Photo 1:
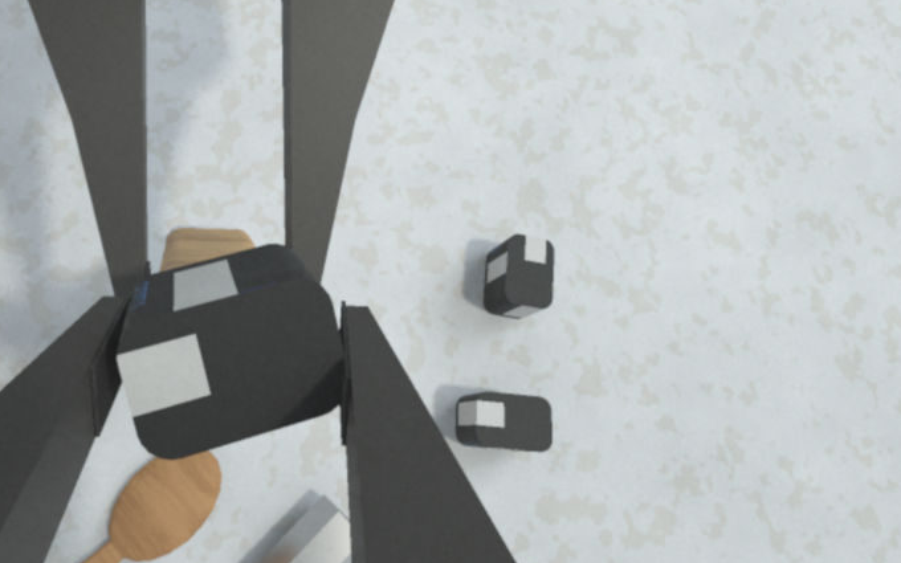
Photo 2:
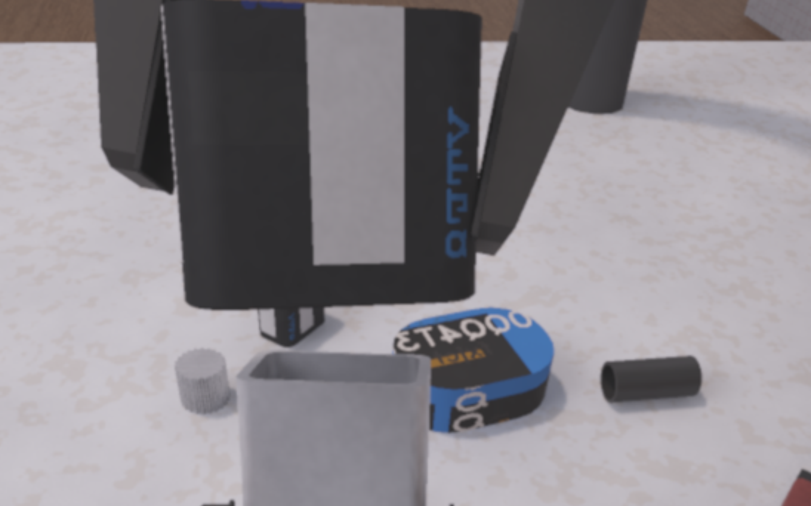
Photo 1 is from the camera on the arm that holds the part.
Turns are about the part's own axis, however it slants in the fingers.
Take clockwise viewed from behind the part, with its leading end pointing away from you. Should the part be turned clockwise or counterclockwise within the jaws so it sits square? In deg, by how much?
clockwise, 15.1°
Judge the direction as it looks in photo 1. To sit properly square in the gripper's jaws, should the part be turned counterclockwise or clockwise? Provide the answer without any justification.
clockwise
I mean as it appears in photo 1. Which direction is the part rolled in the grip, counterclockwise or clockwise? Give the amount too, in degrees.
counterclockwise, 15.1°
